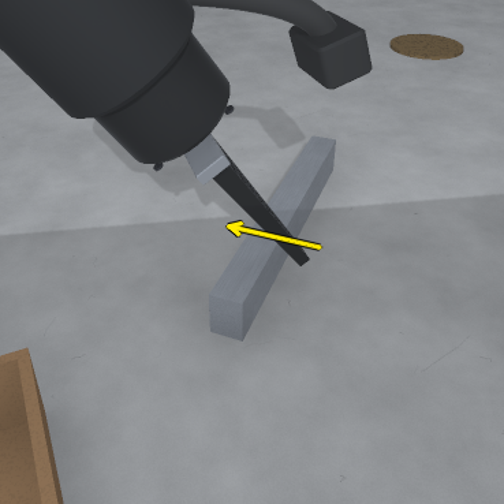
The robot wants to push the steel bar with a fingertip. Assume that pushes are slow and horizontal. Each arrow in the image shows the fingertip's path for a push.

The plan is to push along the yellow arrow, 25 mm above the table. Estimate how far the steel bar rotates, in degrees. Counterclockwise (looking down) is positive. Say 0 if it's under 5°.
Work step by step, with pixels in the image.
The push goes from (319, 247) to (229, 226).
In the image, it goes mostly left.
The center of mass is at (283, 219). Projected to the push's height, it's at (284, 208).
The push's line passes below the center of mass.
Pushing left, below the center of mass, turns it clockwise.
Answer: -24
